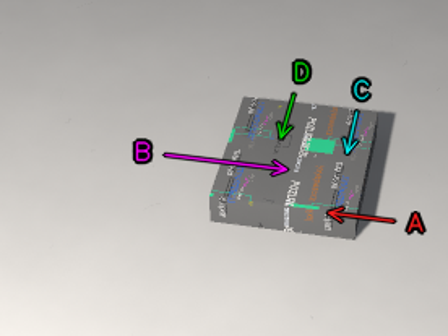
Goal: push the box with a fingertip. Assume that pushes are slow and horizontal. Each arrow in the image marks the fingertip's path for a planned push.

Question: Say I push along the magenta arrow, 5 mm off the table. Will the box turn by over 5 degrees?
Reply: No.
